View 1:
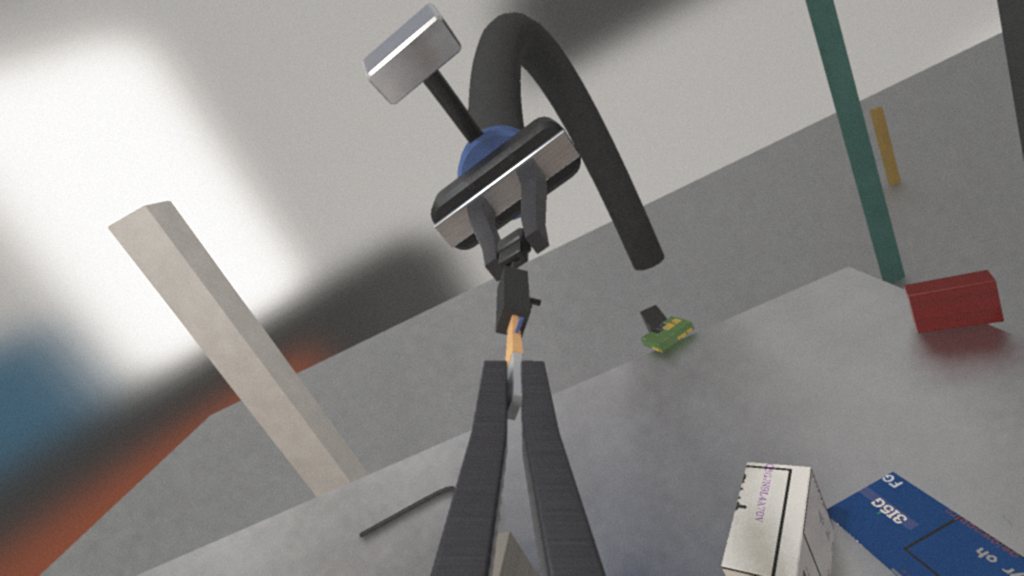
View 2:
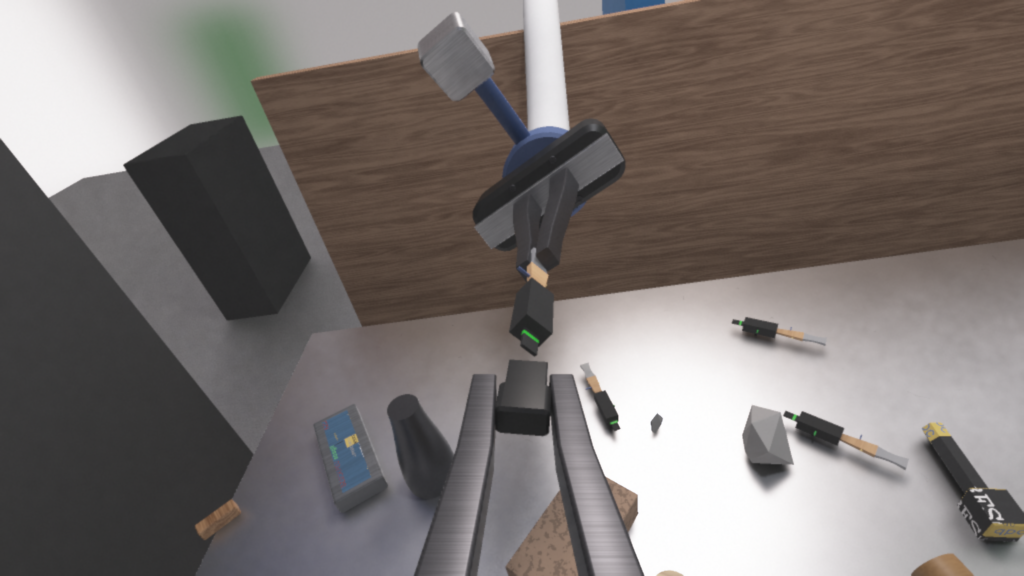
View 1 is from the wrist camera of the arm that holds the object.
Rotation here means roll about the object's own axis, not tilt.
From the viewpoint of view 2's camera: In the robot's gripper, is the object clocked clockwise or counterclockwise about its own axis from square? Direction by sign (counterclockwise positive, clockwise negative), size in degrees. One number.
14
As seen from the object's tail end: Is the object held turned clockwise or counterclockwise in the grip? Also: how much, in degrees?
Clockwise, 14°
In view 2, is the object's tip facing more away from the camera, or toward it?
Toward
